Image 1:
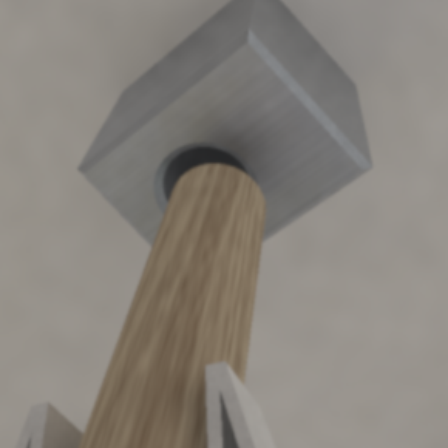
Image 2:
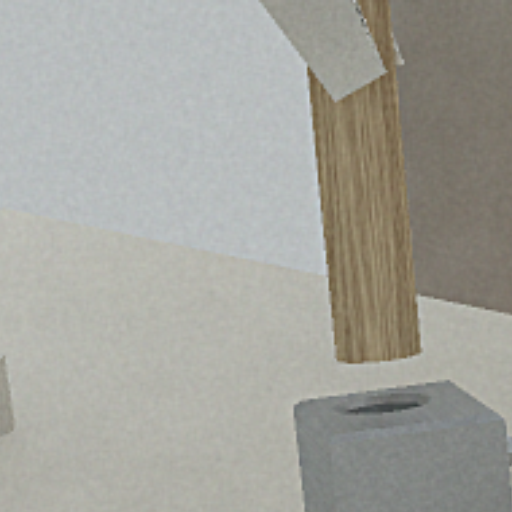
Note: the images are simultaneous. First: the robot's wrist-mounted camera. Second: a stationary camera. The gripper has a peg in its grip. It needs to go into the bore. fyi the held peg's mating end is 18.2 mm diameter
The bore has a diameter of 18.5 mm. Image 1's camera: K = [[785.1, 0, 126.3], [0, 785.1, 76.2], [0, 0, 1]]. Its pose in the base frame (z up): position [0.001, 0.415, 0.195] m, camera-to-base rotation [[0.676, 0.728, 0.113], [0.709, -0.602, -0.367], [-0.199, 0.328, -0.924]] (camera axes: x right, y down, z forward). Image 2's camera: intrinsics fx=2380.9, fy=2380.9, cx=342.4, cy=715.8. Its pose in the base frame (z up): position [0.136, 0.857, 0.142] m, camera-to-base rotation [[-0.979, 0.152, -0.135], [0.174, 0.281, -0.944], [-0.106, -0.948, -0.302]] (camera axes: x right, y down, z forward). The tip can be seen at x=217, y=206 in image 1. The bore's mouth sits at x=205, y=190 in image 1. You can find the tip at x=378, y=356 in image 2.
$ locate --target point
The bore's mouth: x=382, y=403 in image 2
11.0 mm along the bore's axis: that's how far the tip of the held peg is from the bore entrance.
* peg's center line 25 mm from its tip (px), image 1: x=199, y=282
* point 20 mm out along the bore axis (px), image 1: x=194, y=241
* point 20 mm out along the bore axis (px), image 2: x=372, y=311
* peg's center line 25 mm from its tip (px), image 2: x=367, y=237
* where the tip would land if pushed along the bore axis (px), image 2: x=384, y=407
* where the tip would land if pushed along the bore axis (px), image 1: x=222, y=180
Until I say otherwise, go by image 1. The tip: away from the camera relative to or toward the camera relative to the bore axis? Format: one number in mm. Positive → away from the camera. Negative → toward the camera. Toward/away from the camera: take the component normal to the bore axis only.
-3.1
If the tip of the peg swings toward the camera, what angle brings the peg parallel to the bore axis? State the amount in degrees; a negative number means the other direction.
-1
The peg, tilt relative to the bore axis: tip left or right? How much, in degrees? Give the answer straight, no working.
1° right
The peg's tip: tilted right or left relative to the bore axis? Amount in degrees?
1° right
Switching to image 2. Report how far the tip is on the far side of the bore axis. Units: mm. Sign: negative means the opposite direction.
-4.3
